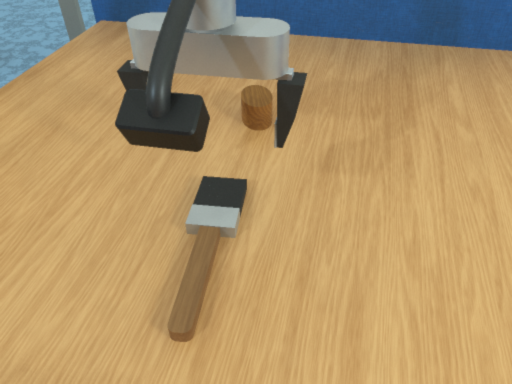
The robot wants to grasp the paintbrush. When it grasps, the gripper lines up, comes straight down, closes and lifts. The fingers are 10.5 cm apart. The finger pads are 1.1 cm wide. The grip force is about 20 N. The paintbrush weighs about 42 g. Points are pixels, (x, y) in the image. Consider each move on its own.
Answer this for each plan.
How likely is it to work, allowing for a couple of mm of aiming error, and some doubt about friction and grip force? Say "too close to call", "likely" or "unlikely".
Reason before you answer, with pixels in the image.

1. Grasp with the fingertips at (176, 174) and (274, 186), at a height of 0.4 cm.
Way in: clear.
The fingers overlap it by 0.8 cm from their tips.
They only catch its edge, so the first finger pushes it aside.
Answer: unlikely

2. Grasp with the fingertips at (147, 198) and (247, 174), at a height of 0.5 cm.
Way in: clear.
The fingers overlap it by 0.7 cm from their tips.
They meet a corner or a slope.
That's too steep for friction to hold.
Answer: unlikely

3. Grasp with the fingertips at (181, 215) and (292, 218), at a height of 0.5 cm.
Way in: clear.
The fingers overlap it by 0.8 cm from their tips.
Width at the pads: 4.8 cm
Once gripped, the pads press on it about 15° from head-on.
Weight: about 42 g
Center of mass: (210, 231), 2.4 cm horizontally from the middle of where it's gripped
The pads can hold that.
Answer: likely

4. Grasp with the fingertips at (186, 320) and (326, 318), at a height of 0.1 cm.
Way in: a finger hits the paintbrush at (183, 318).
Answer: unlikely

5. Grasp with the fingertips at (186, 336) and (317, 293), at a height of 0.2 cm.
Way in: a finger hits the paintbrush at (183, 333).
Answer: unlikely

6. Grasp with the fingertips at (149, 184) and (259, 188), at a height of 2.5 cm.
Way in: clear.
Between the pads: nothing. They close 1.3 cm short of it.
Answer: unlikely
